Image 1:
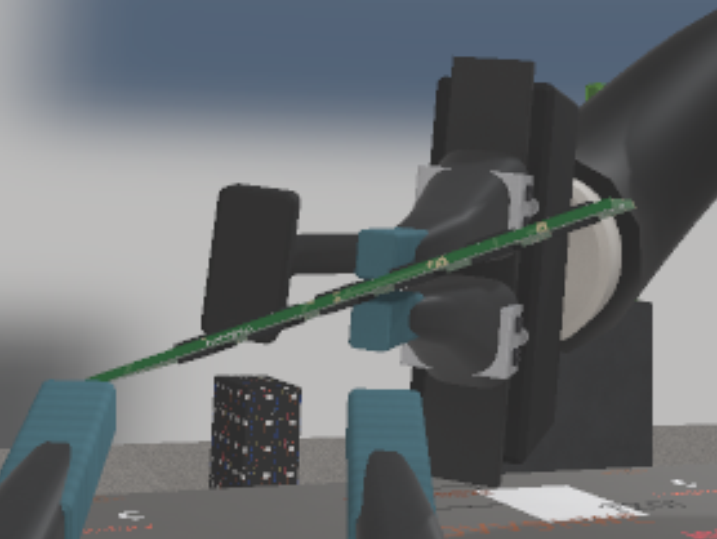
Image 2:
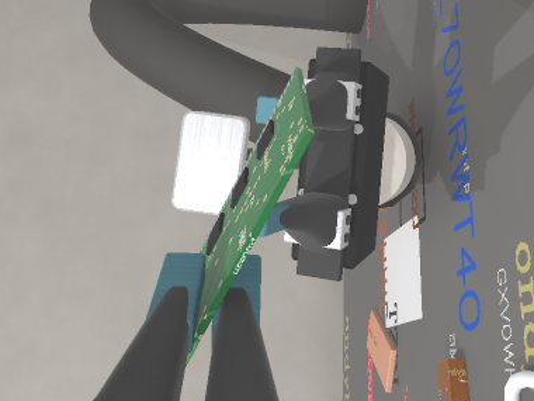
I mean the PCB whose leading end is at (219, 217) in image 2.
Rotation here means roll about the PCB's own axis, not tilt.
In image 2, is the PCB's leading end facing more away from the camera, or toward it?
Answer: Away
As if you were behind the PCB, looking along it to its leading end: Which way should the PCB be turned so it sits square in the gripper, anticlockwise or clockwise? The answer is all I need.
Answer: Anticlockwise
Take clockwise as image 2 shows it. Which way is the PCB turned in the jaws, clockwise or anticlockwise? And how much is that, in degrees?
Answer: 24.5° clockwise
